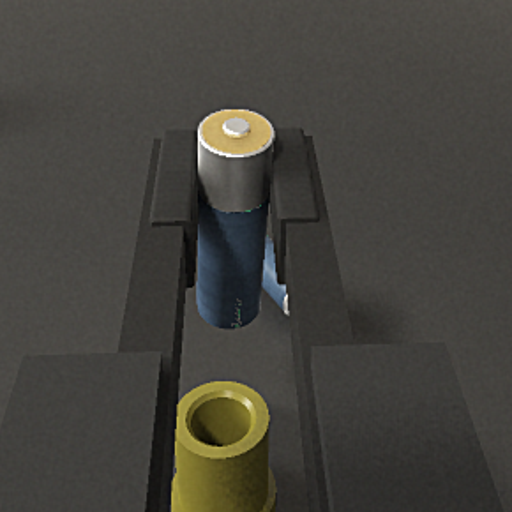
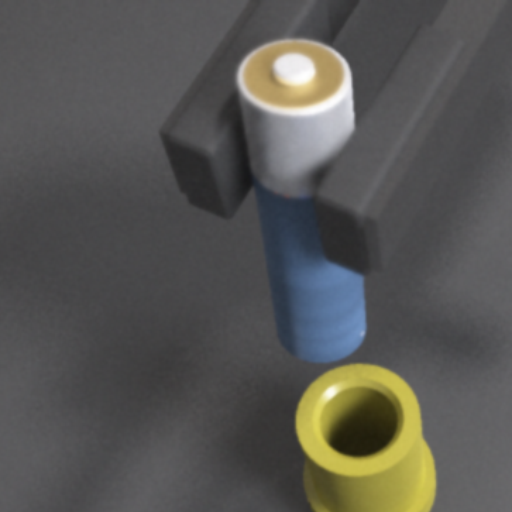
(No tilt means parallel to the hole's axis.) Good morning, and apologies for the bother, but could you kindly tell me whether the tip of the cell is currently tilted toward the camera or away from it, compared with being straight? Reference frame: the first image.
Away
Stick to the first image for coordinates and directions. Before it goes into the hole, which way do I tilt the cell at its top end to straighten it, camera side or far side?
Far side
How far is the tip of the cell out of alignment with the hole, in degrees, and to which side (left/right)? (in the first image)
2.3 degrees, left
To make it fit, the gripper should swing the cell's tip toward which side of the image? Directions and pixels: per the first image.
Right
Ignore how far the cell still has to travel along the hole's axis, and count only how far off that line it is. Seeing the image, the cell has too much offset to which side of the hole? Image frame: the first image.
The right
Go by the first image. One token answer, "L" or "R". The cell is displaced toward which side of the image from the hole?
R
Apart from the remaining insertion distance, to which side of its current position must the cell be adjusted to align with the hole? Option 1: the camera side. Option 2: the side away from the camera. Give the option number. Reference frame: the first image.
1
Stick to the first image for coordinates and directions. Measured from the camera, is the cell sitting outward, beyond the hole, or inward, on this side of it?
Outward
